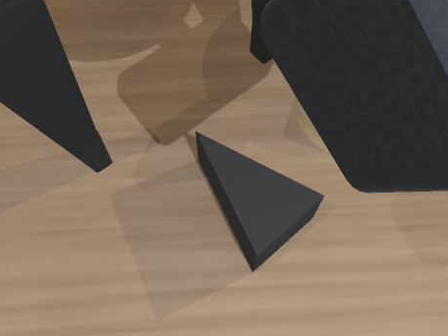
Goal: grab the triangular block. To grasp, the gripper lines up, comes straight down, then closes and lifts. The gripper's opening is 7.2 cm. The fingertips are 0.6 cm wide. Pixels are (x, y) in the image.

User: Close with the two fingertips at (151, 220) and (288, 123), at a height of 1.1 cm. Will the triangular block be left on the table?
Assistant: No.
